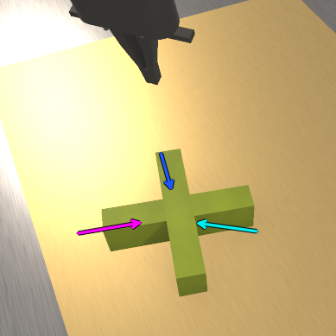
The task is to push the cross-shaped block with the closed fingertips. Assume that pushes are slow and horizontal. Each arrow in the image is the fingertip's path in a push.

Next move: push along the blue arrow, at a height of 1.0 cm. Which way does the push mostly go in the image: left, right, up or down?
down

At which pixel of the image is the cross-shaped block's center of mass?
(179, 217)

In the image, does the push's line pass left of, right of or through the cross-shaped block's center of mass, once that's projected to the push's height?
Through it

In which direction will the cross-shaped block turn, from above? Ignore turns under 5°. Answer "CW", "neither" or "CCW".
neither
